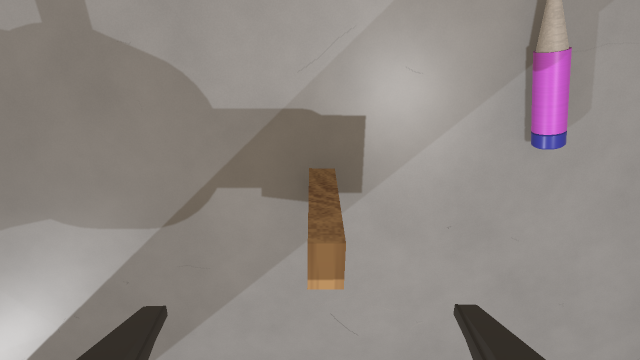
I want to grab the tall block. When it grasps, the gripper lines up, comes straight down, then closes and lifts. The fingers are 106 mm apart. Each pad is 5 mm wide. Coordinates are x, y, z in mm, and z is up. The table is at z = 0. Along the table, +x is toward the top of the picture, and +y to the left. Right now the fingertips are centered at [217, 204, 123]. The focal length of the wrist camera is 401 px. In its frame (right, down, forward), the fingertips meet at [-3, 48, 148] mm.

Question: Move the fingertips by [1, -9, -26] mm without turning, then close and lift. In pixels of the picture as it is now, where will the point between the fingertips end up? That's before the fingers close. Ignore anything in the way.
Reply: [332, 267]

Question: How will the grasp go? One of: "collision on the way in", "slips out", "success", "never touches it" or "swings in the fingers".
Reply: never touches it
